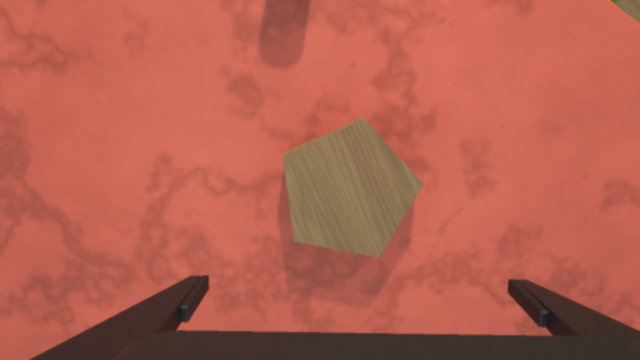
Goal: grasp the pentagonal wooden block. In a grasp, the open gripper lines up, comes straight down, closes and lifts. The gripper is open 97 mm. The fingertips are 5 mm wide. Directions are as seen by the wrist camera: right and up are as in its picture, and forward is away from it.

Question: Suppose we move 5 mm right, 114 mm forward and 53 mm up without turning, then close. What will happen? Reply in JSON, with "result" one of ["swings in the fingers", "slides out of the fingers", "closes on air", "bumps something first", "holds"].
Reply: {"result": "slides out of the fingers"}

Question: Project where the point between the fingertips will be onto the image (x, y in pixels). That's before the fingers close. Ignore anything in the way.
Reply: (348, 147)
